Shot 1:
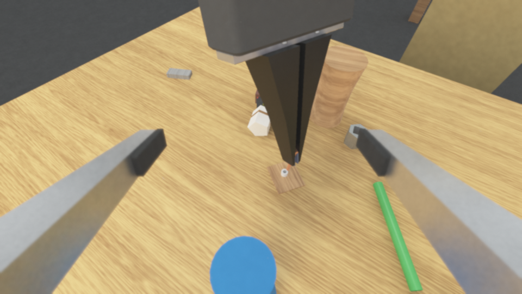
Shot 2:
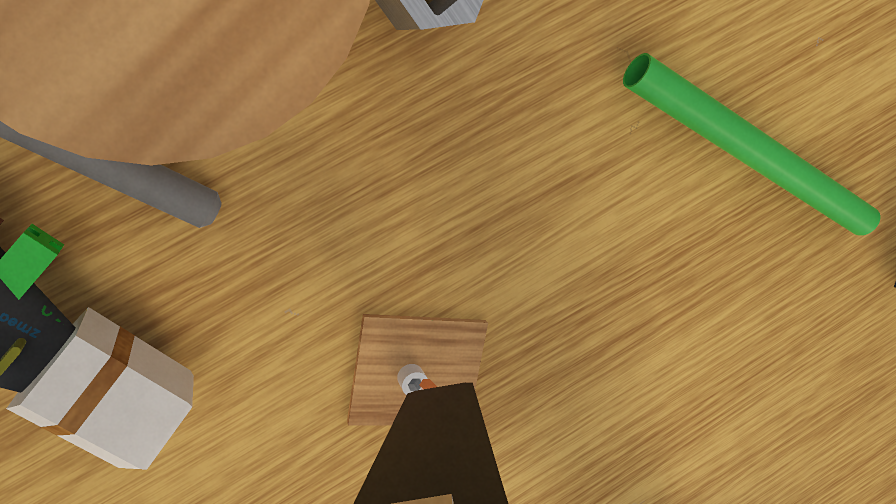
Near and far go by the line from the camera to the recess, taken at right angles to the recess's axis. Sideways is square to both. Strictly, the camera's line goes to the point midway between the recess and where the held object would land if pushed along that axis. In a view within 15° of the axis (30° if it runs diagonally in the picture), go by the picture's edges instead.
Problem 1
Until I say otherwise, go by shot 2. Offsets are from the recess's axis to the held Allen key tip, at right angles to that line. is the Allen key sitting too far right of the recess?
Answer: yes
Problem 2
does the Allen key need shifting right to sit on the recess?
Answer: no
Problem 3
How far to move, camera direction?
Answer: 1.3 mm away from the camera.
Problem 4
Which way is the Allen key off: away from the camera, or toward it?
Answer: toward
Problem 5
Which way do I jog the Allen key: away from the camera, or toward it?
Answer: away
